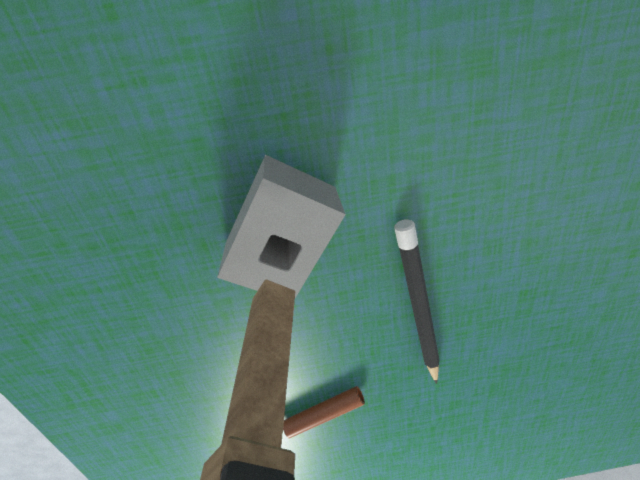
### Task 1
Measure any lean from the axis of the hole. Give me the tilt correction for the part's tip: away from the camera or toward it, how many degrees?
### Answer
Away from the camera, 7.8°
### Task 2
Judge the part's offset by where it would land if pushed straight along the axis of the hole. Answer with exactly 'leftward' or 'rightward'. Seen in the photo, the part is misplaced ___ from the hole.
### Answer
leftward
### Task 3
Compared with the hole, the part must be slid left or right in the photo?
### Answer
Right
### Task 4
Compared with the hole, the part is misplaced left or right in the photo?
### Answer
Left
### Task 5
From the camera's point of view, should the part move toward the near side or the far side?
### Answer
Toward the near side.
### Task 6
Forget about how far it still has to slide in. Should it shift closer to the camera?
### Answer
Yes
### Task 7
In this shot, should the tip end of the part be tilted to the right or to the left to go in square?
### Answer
It should be tilted to the left.
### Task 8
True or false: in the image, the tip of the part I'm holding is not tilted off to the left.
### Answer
True
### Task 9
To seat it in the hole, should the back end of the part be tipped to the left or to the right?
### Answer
right
